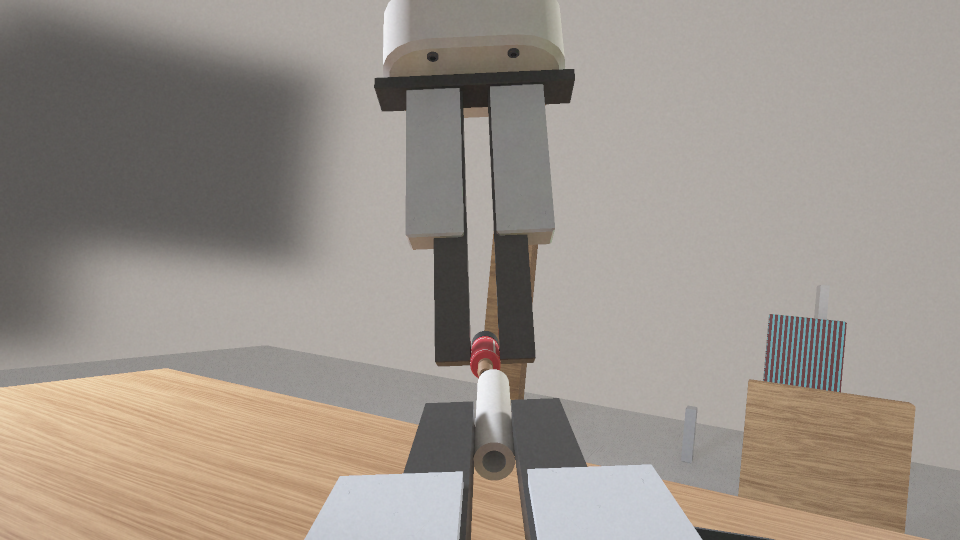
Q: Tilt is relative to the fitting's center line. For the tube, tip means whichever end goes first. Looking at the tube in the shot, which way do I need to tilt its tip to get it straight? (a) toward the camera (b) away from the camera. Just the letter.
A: b
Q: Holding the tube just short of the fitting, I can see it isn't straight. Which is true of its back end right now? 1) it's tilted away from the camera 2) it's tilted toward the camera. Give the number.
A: 1
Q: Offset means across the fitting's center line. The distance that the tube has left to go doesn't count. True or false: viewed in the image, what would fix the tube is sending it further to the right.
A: False
